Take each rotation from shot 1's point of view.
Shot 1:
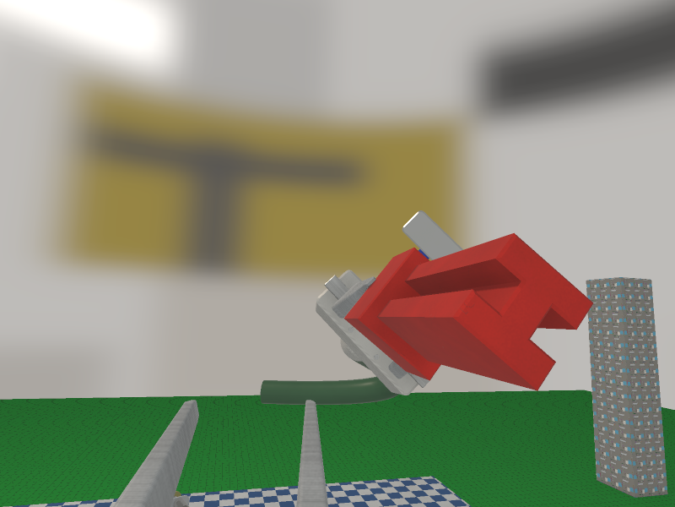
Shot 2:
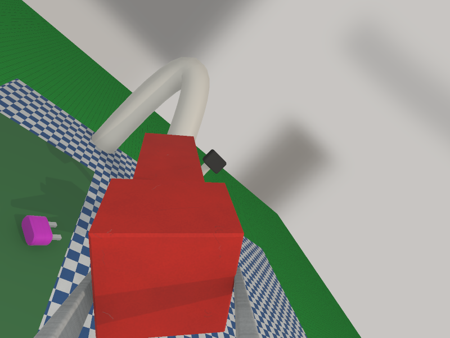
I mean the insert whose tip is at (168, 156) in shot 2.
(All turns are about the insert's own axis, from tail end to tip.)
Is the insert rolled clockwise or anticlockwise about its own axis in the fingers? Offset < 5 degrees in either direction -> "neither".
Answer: Anticlockwise

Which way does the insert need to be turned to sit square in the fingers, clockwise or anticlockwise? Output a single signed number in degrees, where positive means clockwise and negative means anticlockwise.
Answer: 7
